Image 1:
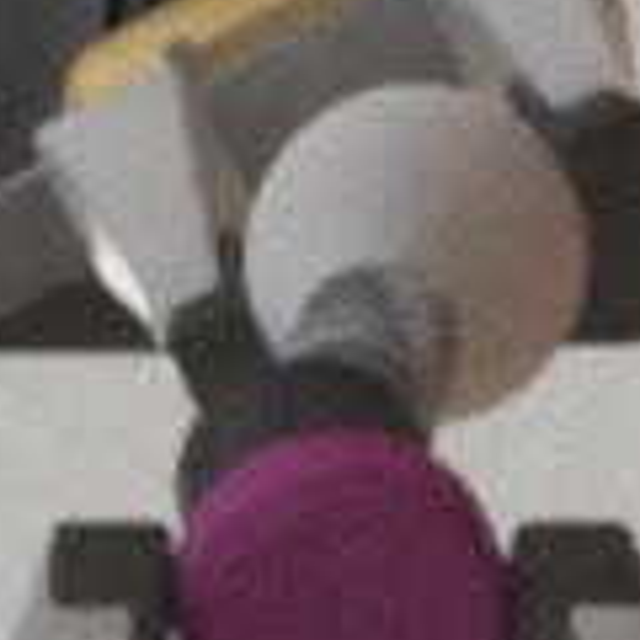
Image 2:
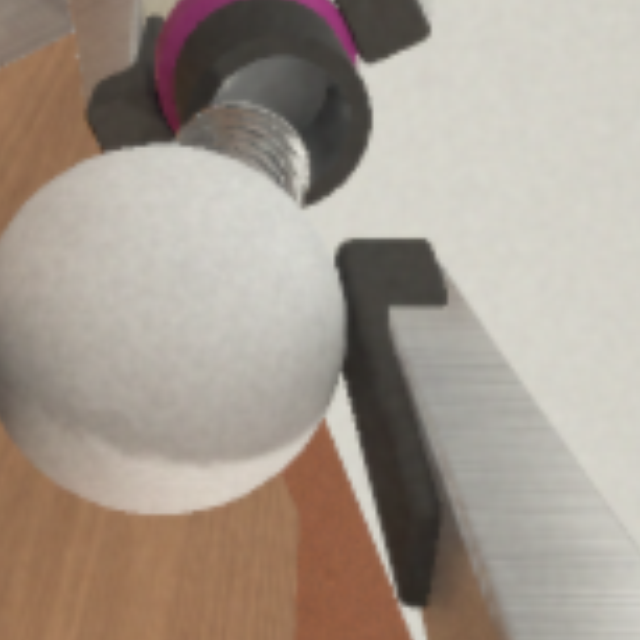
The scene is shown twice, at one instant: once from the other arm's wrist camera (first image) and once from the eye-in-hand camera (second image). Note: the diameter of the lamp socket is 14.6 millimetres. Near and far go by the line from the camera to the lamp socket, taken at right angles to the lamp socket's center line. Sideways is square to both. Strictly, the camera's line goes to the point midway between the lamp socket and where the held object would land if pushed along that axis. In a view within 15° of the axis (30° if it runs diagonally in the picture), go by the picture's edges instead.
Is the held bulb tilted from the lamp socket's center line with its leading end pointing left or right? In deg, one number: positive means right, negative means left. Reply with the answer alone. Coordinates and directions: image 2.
19

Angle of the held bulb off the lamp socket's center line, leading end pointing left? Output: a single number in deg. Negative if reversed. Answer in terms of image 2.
-19

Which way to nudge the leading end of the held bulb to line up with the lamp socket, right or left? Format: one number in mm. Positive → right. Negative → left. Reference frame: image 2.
5

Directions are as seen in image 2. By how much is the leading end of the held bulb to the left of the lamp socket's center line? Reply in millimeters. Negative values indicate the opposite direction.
5
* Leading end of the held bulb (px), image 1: [348, 413]
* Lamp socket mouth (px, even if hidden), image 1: [303, 478]
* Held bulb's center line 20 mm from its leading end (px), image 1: [392, 311]
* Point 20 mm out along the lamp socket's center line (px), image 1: [272, 376]
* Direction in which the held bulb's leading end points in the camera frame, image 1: [-0.24, 0.51, -0.82]
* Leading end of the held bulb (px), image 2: [241, 164]
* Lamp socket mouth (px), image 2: [277, 126]
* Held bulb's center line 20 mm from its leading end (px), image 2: [192, 262]
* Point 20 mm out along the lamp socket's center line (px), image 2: [307, 199]
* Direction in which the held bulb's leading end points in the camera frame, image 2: [0.32, -0.51, 0.80]
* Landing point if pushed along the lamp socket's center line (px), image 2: [231, 135]
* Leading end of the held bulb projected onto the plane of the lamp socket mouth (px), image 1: [365, 459]
